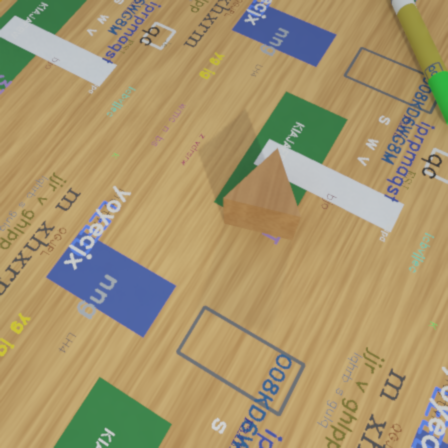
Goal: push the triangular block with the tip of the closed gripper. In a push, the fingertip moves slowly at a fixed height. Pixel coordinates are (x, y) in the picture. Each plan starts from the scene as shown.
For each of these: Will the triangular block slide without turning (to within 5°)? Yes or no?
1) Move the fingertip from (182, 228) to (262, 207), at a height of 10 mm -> Yes
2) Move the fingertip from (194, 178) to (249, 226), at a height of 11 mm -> No
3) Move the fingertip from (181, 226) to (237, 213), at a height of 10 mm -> Yes
